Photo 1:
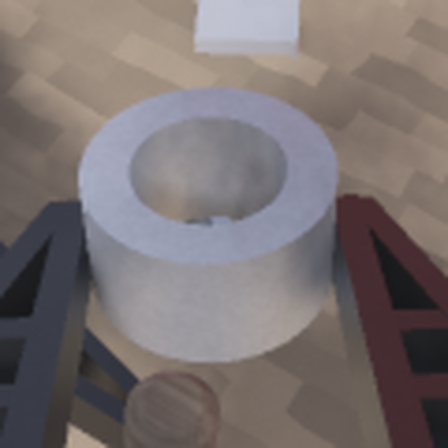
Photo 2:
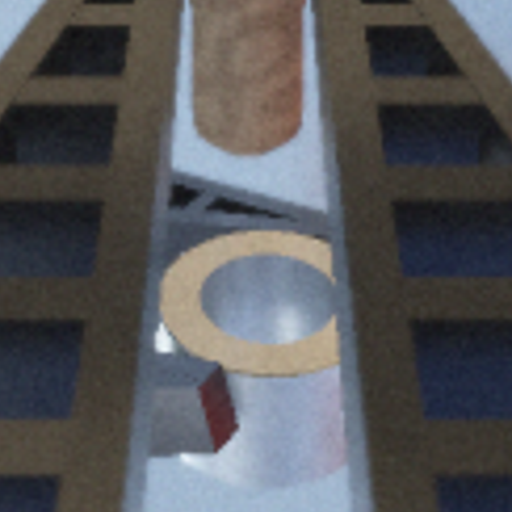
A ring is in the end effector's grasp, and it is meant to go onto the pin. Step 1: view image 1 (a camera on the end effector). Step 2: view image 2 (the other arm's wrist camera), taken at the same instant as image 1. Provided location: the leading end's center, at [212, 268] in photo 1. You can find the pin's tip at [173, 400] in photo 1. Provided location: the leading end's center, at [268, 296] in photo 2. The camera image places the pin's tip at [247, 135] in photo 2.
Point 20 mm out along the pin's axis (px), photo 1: [181, 289]
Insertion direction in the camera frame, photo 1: [-0.07, 0.72, 0.69]
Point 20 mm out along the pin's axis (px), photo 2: [247, 292]
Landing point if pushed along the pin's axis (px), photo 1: [200, 394]
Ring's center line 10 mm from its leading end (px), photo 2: [266, 373]
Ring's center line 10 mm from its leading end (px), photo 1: [209, 198]
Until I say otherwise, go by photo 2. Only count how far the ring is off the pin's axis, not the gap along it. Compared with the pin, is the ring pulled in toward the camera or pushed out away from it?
Pushed out
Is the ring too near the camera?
No
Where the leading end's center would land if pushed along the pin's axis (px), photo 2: [270, 123]
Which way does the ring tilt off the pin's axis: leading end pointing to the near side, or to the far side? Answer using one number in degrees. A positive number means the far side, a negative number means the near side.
5
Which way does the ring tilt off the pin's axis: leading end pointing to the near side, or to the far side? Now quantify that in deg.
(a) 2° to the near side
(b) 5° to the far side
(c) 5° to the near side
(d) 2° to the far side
b
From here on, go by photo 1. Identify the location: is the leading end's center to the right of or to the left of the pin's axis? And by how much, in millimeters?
3 mm right
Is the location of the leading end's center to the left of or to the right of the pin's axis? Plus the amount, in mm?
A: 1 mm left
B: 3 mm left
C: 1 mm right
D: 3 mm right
D
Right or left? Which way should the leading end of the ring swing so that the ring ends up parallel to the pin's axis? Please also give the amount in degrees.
5° left
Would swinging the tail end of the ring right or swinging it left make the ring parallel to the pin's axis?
Right
